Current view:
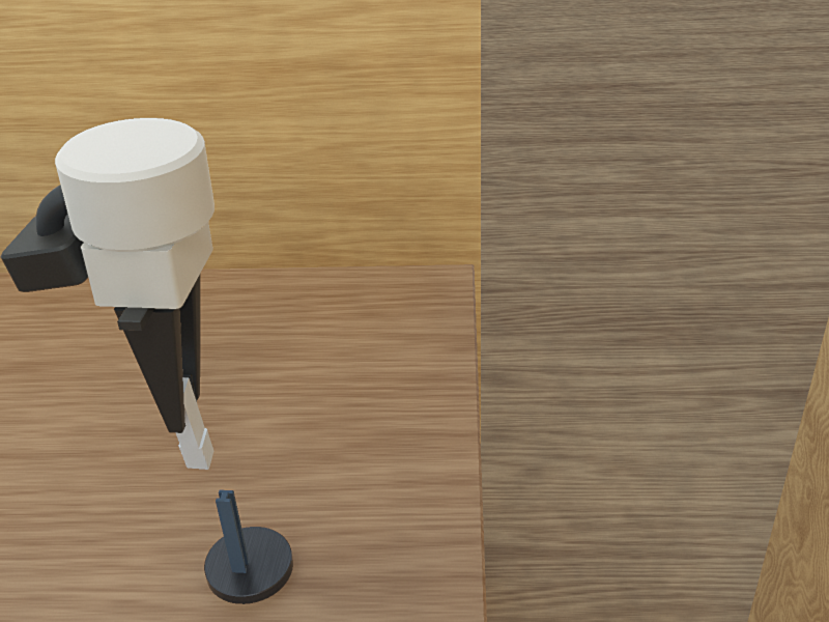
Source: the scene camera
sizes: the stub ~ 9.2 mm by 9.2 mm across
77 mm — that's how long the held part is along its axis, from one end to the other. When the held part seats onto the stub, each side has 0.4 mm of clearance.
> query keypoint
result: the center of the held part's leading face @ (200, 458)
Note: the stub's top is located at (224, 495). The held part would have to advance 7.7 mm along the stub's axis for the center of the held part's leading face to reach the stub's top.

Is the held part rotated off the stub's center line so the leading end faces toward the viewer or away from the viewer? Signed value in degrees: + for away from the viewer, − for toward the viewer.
13.1
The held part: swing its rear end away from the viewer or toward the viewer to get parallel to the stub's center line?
Away
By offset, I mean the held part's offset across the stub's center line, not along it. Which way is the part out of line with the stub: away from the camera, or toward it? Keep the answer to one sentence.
It is out of line away from the camera.
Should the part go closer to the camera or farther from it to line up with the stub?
Closer
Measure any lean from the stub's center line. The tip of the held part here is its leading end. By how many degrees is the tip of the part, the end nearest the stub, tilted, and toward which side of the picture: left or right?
2.8° to the right
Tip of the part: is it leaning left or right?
Right.
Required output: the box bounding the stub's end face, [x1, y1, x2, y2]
[216, 489, 231, 500]
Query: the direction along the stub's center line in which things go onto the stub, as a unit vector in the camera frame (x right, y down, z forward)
[0.04, 0.80, 0.60]
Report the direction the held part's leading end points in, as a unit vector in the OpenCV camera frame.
[0.01, 0.64, 0.77]
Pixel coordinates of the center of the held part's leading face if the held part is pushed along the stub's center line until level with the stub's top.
(202, 467)
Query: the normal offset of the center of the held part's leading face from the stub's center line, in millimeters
30
